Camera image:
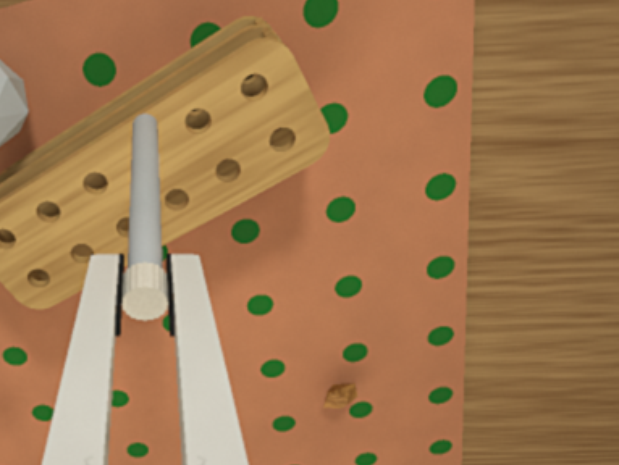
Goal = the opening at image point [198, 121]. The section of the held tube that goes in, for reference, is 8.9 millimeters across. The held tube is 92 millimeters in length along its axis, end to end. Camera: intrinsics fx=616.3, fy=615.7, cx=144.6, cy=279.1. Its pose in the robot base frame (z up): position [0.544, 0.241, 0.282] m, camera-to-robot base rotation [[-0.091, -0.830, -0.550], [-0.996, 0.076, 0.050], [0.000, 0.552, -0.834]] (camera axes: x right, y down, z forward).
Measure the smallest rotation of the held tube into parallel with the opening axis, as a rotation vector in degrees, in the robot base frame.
[1, 7, 0]
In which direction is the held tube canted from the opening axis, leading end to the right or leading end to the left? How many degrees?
1 degree right
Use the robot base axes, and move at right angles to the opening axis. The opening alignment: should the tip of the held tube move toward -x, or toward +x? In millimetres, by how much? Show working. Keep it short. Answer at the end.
Move to the right ≈ 19.6 mm, along [0.04, -1.00, 0.00]
Move away from the viewer ≈ 10.5 mm, along [-1.00, -0.04, 0.00]
x: 19.6 × 0.04 + 10.5 × -1.0 = -9.7 mm
Answer: 9.7 mm -x
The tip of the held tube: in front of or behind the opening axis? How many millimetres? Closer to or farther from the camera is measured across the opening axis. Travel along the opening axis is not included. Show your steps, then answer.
Leading end at (145, 124), opening at (198, 121)
Gap along the axis ≈ 25.6 mm
Pushed straight in, it lands at (145, 101)
Its miss has a component of 26.6 px toward the viewer
Scale that way ≈ 2.53 px/mm
Offset = 26.6 / 2.53 = 10.5 mm
Answer: 10.5 mm in front
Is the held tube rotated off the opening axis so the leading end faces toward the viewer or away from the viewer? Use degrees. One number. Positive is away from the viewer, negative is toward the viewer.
-7
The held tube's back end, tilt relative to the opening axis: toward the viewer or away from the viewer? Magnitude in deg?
7 degrees away
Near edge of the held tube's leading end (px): (143, 113)
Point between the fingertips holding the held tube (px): (145, 260)
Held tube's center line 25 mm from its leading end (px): (145, 160)
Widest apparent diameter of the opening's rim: 27 px
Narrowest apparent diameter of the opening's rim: 25 px
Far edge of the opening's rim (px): (199, 134)
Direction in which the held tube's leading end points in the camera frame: [0.00, -0.65, 0.76]
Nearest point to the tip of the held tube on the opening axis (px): (203, 145)
